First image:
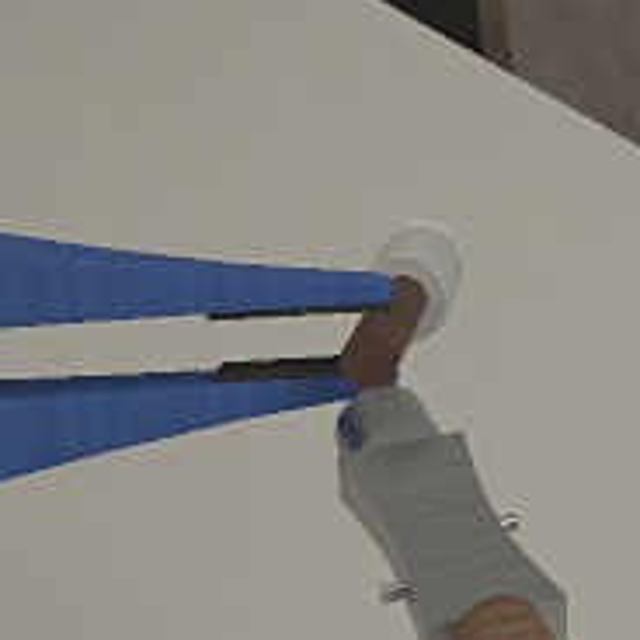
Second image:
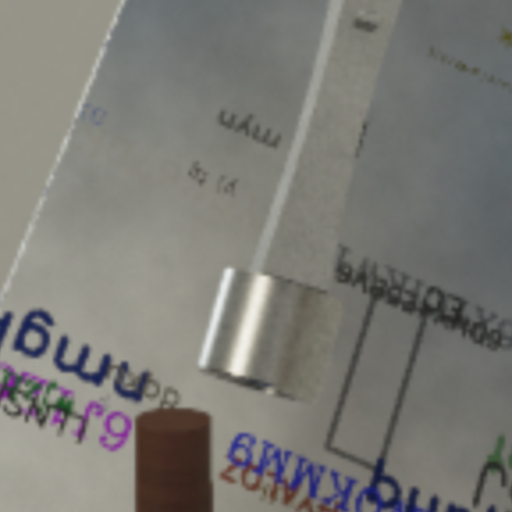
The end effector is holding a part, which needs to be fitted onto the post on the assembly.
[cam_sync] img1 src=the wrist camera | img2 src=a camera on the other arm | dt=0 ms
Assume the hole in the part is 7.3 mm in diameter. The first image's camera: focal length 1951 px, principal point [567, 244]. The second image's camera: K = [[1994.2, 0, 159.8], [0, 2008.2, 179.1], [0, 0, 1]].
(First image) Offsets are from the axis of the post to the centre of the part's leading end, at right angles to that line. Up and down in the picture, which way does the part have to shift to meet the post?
Up

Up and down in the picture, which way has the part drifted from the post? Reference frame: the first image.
Down

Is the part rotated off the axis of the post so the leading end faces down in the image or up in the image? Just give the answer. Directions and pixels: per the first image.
up

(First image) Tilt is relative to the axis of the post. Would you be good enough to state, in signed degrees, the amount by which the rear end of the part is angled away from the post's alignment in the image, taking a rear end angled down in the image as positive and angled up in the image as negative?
+16°
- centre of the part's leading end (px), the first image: [381, 426]
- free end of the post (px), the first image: [368, 361]
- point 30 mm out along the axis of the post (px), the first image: [338, 416]
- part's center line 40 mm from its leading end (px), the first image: [485, 616]
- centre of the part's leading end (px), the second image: [255, 387]
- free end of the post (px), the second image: [173, 419]
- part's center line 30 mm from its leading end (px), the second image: [346, 67]
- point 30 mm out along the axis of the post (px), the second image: [168, 81]
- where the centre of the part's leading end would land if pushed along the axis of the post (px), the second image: [256, 414]
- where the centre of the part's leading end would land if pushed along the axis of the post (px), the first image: [383, 422]
